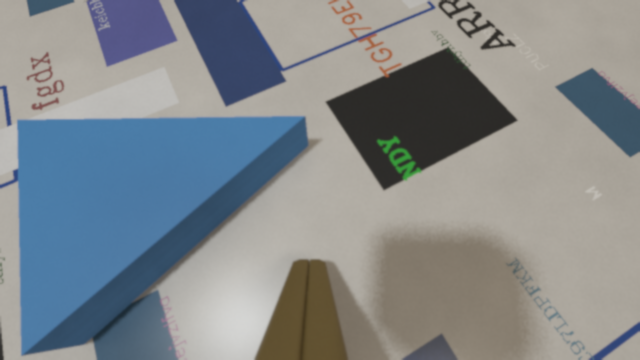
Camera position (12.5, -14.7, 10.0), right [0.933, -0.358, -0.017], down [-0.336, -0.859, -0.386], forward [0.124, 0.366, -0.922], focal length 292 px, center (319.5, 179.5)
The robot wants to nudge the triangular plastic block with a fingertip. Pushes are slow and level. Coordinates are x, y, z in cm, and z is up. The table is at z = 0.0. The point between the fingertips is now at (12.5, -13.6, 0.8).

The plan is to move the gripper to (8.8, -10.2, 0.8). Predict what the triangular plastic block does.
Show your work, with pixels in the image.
The push goes from (309, 264) to (170, 206).
In the image, it goes mostly left.
The center of mass is at (142, 192).
The push's line passes through the center of mass.
Pushing left, through the center of mass, slides it with almost no turn.
Answer: It slides along with almost no turn.

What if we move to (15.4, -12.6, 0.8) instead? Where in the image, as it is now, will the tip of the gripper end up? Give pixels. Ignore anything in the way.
(383, 201)
